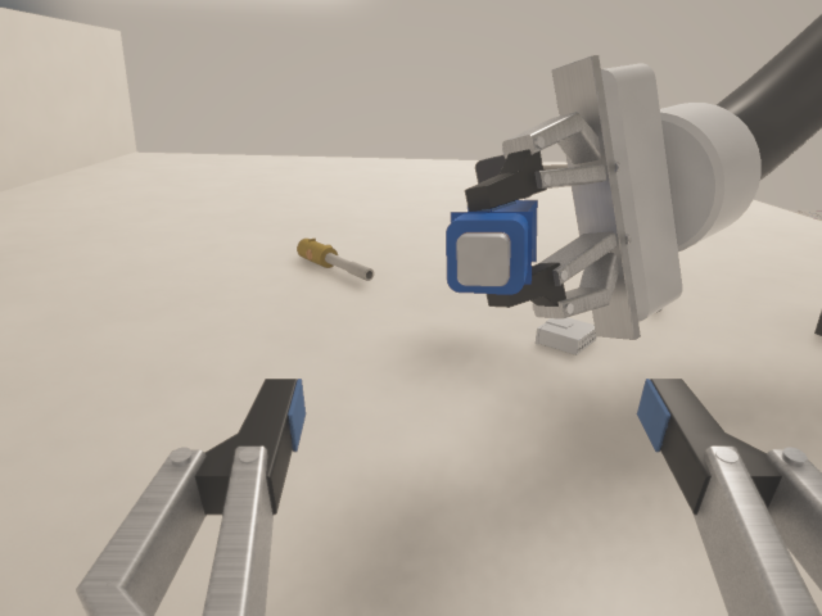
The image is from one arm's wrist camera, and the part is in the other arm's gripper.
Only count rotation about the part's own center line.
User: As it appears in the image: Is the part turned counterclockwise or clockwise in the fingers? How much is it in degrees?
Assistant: 11.4° clockwise
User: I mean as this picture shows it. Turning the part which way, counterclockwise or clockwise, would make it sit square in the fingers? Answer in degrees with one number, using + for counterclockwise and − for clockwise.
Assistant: 11.4
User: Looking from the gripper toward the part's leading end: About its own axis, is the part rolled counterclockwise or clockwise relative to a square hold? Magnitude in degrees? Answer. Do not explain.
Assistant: 11.4° counterclockwise
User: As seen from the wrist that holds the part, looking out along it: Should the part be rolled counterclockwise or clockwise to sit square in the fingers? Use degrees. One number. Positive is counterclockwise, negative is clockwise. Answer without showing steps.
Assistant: -11.4
